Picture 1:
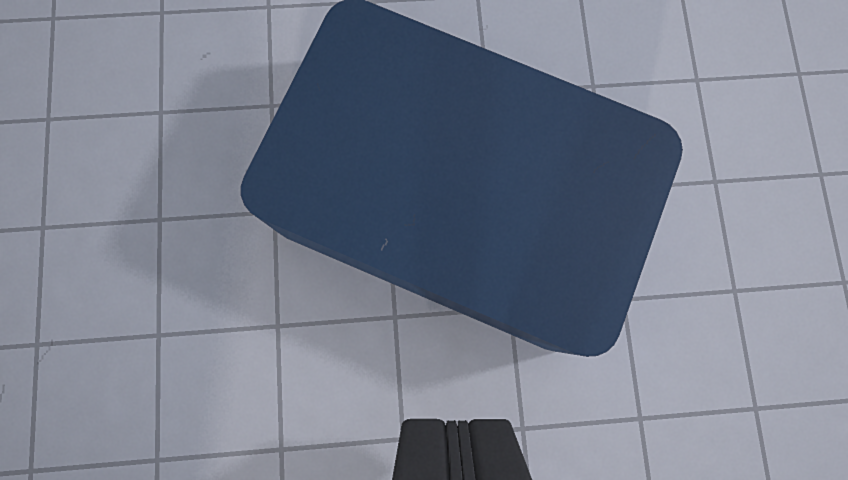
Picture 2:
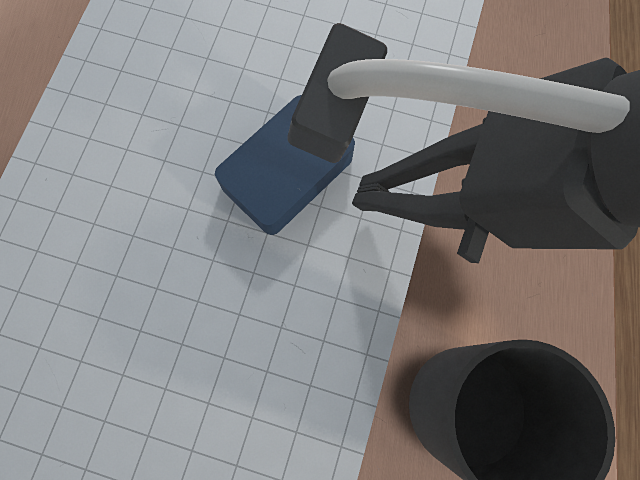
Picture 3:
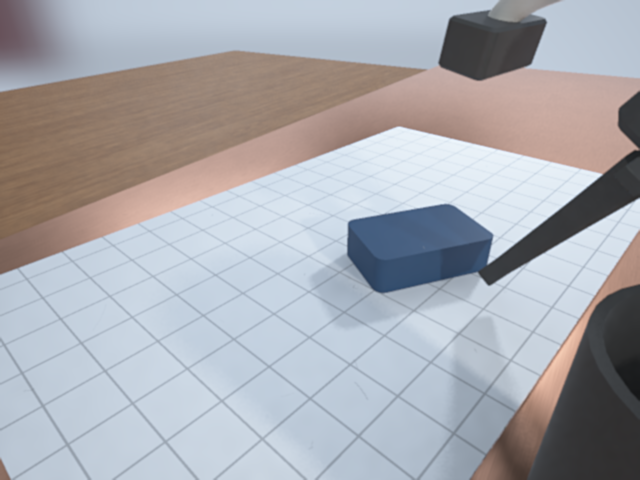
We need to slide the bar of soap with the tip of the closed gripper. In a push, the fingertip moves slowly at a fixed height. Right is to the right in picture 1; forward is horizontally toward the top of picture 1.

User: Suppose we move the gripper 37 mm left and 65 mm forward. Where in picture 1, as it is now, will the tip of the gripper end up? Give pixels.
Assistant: (296, 148)

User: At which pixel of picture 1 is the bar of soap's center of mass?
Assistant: (460, 183)

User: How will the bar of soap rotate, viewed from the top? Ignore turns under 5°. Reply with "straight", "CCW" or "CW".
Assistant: CW

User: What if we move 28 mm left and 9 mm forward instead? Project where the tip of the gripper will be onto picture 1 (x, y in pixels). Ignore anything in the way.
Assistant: (326, 397)

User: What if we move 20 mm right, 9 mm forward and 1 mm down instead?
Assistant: (543, 392)
